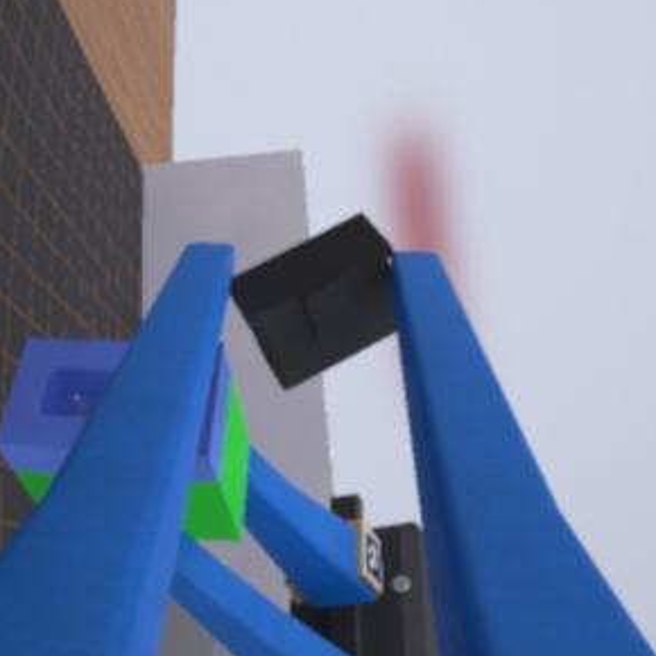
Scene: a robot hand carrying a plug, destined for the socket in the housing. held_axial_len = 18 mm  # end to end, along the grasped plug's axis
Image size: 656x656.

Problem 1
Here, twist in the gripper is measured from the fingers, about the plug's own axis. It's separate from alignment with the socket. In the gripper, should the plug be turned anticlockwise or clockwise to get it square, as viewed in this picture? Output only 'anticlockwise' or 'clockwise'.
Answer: clockwise
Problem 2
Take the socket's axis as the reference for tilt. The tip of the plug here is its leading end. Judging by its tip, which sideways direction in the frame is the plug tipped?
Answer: Right
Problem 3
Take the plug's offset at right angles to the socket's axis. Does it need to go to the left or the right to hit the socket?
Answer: left
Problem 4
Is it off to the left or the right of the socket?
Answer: right
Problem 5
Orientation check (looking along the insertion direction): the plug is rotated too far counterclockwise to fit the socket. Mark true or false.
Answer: True
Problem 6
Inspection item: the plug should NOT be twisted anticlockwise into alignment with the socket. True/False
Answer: True
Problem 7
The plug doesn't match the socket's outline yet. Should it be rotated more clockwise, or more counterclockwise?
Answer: It should be rotated more clockwise.
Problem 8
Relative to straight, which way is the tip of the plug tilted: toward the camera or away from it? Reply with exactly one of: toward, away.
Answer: toward
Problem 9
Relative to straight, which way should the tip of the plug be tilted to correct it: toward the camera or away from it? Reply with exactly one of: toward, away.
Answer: away
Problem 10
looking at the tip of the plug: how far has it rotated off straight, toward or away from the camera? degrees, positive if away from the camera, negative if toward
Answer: -3°
